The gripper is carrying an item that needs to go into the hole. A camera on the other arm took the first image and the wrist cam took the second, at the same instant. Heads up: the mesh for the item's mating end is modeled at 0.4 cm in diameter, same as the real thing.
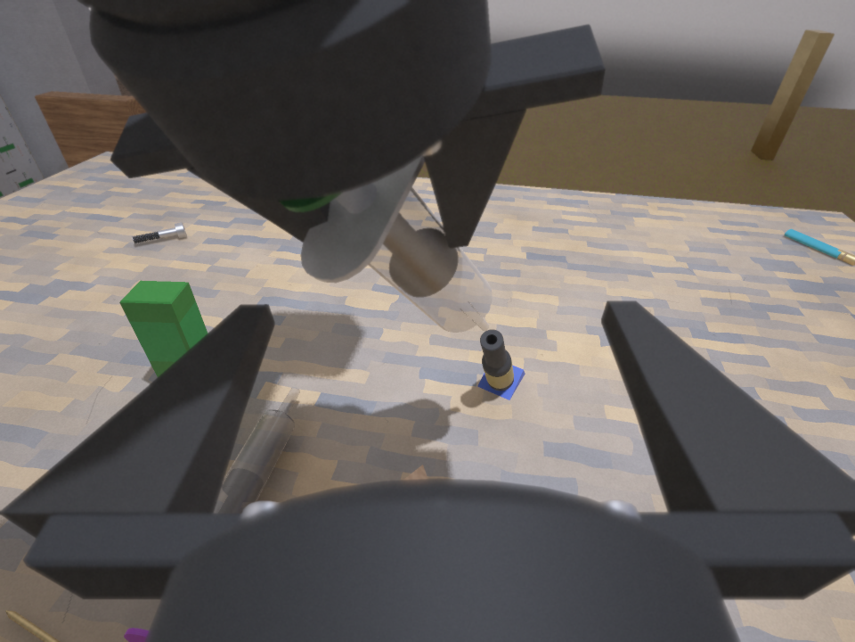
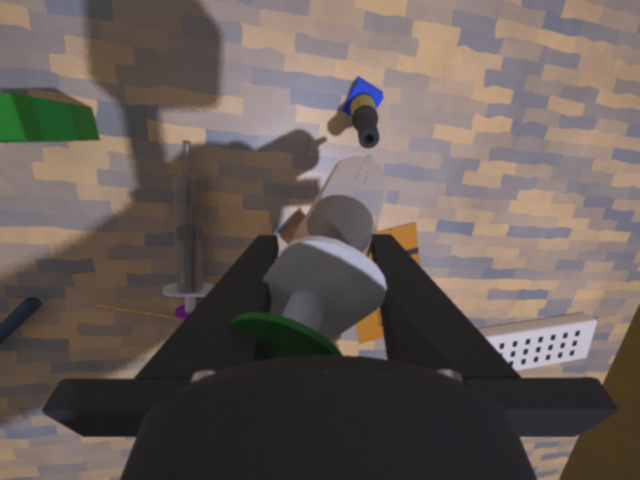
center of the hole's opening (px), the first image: (491, 339)
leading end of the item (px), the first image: (485, 327)
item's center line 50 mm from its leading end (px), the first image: (421, 260)
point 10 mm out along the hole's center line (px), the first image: (489, 329)
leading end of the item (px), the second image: (369, 158)
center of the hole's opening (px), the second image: (369, 139)
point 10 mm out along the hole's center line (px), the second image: (371, 148)
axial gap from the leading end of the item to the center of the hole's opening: 15.5 mm
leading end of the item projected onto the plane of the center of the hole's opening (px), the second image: (366, 142)
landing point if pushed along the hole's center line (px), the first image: (489, 343)
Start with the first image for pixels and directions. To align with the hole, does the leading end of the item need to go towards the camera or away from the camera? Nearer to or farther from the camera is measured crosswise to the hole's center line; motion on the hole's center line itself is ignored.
away
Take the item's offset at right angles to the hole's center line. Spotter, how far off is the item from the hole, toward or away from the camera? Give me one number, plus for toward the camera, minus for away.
+1.6 mm
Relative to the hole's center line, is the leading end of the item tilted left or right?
right
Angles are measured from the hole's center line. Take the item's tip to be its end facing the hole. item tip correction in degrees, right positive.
-16
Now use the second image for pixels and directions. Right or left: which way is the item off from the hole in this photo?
It's off to the left.
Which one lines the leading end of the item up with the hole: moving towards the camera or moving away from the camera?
towards
